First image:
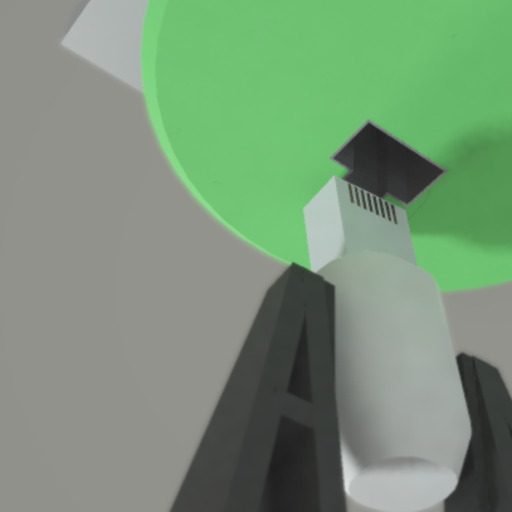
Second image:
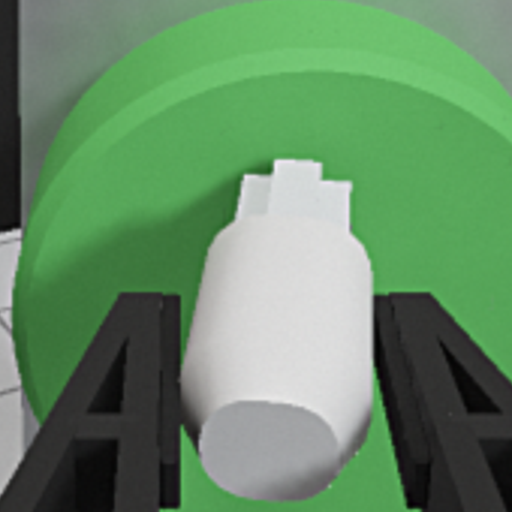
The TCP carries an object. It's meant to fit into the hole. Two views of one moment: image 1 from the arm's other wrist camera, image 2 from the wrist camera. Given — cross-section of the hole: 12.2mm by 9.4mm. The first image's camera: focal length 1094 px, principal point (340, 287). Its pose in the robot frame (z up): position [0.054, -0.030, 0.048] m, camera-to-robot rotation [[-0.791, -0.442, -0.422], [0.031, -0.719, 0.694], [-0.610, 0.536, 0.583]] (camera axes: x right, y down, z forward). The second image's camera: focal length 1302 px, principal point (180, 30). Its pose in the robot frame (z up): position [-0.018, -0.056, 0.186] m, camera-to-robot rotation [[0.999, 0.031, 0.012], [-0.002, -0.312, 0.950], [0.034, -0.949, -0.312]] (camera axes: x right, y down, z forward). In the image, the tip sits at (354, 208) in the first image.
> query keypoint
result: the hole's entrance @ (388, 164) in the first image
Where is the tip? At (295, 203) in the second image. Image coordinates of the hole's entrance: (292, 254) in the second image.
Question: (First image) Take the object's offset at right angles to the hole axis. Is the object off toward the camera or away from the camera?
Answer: away from the camera
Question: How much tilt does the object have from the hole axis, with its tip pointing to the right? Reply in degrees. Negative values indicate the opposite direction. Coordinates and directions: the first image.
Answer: -8
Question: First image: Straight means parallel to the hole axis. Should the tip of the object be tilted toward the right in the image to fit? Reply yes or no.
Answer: yes
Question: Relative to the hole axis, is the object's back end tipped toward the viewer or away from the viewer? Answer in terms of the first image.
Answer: away
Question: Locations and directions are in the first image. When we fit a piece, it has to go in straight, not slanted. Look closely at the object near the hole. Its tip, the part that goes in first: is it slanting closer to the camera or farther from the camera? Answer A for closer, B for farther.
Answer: A
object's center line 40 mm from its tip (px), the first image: (400, 472)
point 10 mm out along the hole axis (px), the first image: (388, 218)
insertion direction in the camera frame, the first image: [0.03, -0.72, 0.69]
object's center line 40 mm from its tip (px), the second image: (270, 439)
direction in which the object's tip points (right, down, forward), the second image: [0.13, -0.36, 0.92]
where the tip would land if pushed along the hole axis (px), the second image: (294, 196)
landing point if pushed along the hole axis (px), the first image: (354, 198)
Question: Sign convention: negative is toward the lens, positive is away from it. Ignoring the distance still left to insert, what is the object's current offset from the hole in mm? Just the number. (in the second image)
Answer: -7
